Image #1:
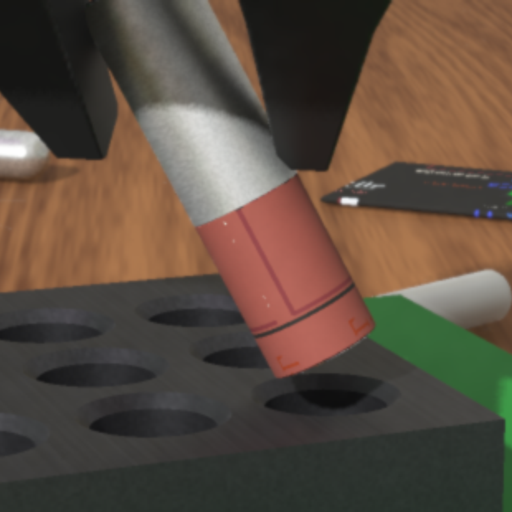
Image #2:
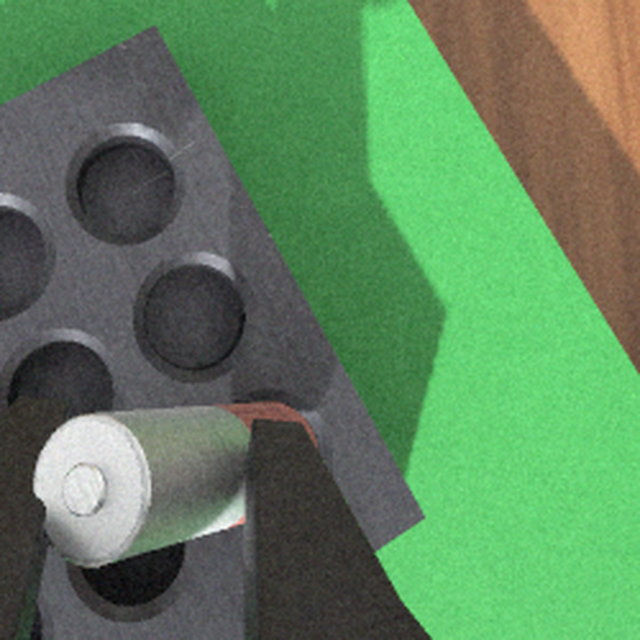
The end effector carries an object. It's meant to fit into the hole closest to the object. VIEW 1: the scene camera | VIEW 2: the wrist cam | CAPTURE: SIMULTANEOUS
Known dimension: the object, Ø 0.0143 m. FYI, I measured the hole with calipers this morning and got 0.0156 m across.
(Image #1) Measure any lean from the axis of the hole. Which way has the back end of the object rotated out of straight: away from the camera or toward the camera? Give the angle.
Away from the camera, 5.8°

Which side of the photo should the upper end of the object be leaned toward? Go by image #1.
The right.

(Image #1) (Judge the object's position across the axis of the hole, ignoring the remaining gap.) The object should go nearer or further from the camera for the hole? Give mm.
Nearer, 1.0 mm.
